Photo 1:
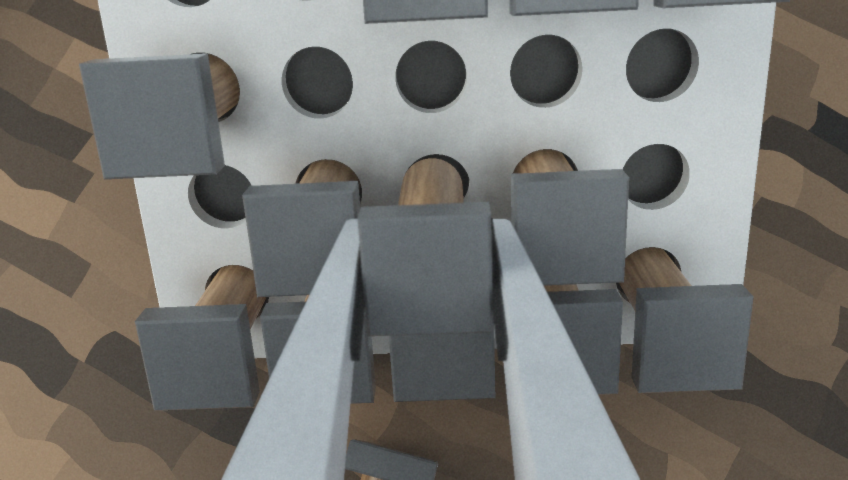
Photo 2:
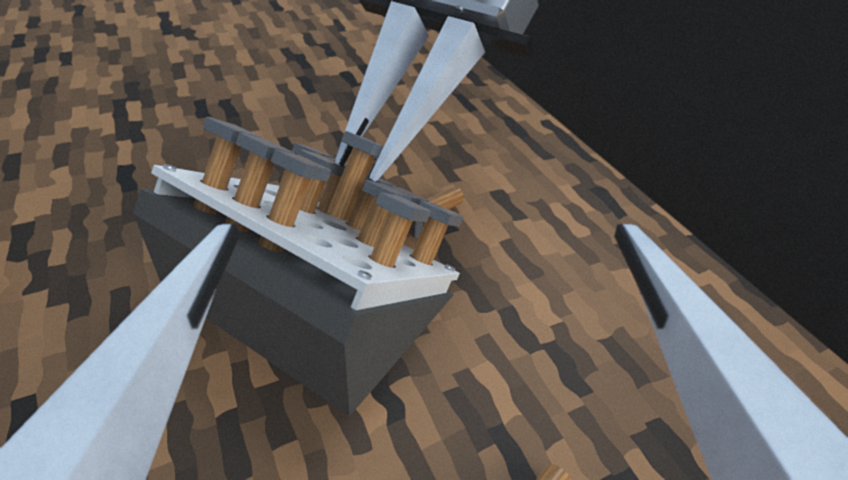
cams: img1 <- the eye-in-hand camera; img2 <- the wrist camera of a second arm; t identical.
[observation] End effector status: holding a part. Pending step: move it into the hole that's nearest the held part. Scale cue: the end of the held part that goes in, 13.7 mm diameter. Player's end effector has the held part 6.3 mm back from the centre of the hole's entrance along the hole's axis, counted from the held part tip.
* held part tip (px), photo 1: (432,187)
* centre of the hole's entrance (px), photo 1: (436,187)
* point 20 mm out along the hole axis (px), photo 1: (436,215)
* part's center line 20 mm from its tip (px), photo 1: (430,218)
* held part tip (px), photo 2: (338,216)
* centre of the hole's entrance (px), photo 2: (335,225)
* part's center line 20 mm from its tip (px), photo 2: (350,185)
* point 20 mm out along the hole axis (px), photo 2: (346,194)
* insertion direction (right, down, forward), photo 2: [-0.38, 0.91, 0.15]
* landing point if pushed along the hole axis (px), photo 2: (334,225)
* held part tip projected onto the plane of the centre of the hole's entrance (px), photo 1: (432,179)
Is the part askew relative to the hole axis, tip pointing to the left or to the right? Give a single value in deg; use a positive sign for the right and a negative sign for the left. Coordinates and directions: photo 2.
-0.9
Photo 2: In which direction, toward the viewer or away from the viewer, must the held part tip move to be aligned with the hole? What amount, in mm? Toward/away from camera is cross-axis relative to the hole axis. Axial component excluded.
2.0 mm away
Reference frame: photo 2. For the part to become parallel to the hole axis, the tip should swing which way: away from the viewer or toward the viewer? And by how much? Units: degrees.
0.1° toward
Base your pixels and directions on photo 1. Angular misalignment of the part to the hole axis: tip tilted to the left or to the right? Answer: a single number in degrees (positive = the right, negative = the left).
0.8
